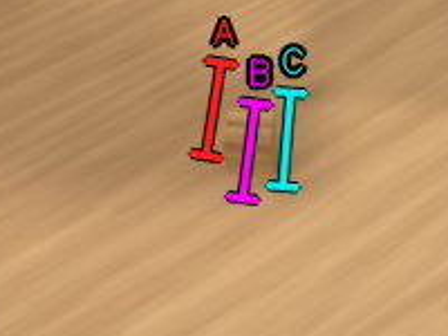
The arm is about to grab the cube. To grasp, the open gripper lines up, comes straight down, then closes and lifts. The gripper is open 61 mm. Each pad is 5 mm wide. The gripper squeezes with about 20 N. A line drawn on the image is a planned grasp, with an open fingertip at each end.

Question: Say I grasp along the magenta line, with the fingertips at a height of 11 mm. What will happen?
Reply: It's held firmly, and lifts cleanly.
